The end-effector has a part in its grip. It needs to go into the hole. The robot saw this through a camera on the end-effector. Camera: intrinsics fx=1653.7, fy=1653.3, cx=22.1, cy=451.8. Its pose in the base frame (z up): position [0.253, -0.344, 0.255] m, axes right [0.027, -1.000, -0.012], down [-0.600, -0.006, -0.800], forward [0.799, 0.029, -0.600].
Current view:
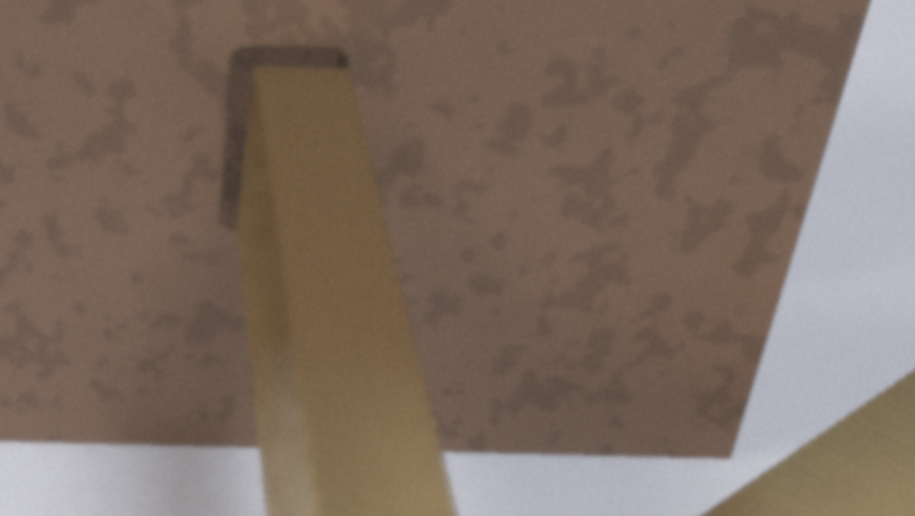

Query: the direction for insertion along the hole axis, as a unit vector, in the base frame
[1.00, -0.03, 0.00]
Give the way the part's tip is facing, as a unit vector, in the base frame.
[1.00, -0.03, 0.01]
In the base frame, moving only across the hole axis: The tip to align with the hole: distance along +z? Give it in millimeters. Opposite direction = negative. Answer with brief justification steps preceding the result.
Move right ≈ -0.8 mm, along [-0.03, -0.98, 0.22]
Move to the far side ≈ 0.0 mm, along [-0.01, -0.22, -0.98]
z: -0.8 × 0.22 + 0.0 × -0.98 = -0.2 mm
So: -0.2
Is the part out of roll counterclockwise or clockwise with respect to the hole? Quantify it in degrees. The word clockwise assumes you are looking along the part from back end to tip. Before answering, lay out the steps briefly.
Across its tip, its midline runs from (244,152) to (338,155)
Matched to the hole, that would run from (244,153) to (338,154)
So it's rolled about 1° clockwise
So: 1 degree clockwise
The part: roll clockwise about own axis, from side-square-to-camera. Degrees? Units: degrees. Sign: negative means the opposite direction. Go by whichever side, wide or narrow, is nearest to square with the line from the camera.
+14
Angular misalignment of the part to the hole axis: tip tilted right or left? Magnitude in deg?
0 degrees
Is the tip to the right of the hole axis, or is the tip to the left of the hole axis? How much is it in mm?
0.8 mm right
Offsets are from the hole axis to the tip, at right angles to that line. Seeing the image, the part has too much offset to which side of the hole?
The right
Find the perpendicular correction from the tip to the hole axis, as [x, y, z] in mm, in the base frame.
[0.0, 0.8, -0.2]
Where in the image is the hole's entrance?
(281,144)
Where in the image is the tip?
(291,154)
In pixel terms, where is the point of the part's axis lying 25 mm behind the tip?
(313,285)
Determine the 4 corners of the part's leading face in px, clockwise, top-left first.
(253,66), (350,68), (327,236), (236,233)
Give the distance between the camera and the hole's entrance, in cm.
17.2 cm
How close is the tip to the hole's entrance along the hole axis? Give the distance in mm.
2.4 mm
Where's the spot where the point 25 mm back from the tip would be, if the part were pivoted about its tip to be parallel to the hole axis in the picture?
(312,284)
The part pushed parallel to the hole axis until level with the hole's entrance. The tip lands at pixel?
(289,143)
